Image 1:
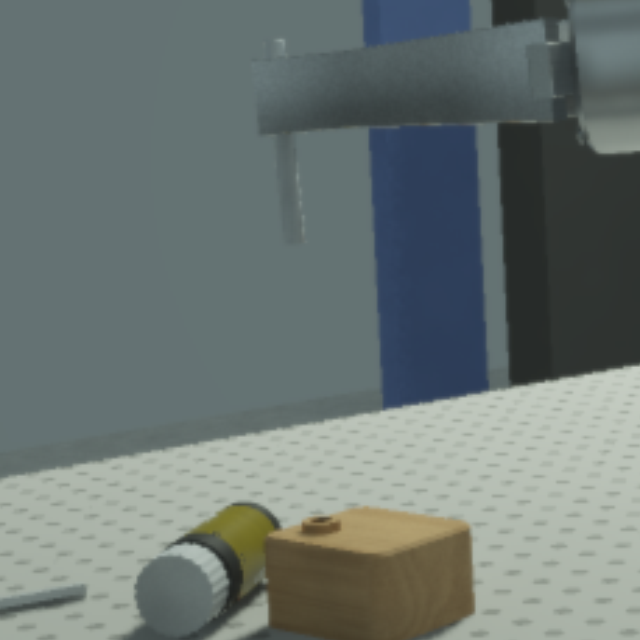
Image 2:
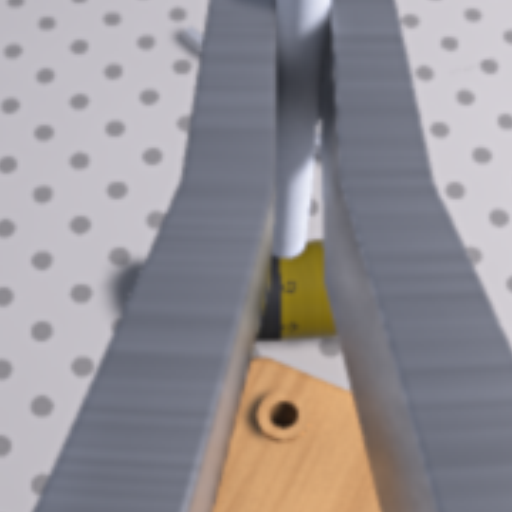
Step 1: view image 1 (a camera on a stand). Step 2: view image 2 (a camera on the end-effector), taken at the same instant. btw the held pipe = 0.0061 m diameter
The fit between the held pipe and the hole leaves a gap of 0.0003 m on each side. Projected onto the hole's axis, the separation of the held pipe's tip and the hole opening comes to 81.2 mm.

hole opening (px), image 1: (321, 519)
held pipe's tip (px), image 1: (294, 243)
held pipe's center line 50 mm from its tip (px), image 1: (276, 70)
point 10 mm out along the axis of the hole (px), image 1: (319, 485)
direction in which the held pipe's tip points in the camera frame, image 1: [0.10, 0.99, 0.05]
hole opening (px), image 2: (283, 414)
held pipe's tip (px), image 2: (285, 240)
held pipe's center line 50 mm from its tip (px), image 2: (301, 16)
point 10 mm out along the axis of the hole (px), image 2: (286, 401)
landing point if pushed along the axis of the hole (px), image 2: (267, 405)
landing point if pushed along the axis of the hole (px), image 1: (309, 522)

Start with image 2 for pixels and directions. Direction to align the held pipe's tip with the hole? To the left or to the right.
right

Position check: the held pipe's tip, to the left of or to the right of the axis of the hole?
left

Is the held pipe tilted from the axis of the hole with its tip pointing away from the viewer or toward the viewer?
toward

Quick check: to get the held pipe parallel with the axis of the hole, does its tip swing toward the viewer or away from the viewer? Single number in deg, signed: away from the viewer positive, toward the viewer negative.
+3

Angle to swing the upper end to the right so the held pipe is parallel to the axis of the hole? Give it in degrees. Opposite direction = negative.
+1

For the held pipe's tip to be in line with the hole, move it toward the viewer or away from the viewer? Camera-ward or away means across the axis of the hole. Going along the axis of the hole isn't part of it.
toward

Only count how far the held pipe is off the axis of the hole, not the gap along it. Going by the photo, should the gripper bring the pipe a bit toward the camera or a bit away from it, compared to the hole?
A bit toward the camera, 1.8 mm.

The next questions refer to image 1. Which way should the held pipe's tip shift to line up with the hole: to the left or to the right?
right
